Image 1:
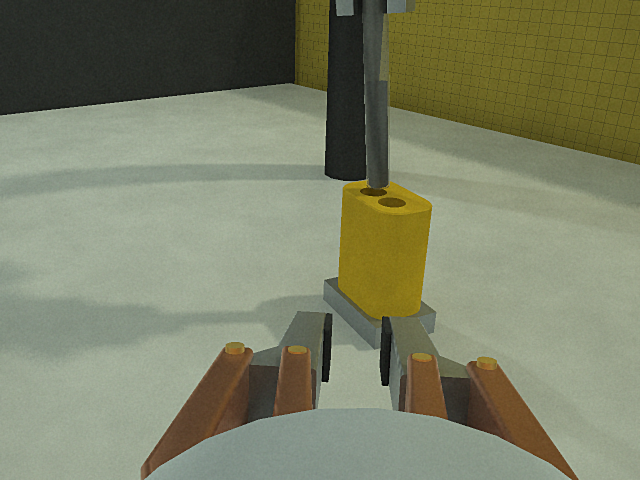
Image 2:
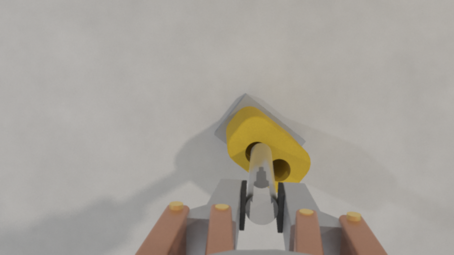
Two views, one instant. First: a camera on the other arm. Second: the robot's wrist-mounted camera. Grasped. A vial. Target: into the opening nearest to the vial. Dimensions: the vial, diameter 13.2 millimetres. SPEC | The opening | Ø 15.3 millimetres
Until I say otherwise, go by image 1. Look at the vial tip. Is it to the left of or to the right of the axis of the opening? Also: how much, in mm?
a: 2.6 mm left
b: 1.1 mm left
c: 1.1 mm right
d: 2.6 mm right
d
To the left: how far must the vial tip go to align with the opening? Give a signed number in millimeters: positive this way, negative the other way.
2.6
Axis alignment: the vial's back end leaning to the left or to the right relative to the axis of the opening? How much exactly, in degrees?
left, 5°
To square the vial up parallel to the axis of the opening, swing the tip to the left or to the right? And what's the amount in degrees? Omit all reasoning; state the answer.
left, 5°
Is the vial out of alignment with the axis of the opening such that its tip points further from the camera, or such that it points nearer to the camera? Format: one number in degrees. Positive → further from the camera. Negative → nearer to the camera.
-1
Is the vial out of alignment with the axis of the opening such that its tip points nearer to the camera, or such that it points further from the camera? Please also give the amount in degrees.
nearer, 1°
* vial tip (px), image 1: (378, 186)
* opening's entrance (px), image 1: (373, 191)
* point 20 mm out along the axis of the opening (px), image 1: (376, 157)
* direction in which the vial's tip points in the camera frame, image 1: [0.06, 0.92, 0.39]
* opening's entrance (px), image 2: (256, 153)
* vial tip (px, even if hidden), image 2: (261, 152)
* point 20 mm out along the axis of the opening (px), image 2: (259, 160)
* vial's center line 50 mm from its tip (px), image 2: (261, 173)
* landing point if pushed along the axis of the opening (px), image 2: (260, 151)
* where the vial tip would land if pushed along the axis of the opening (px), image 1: (378, 191)
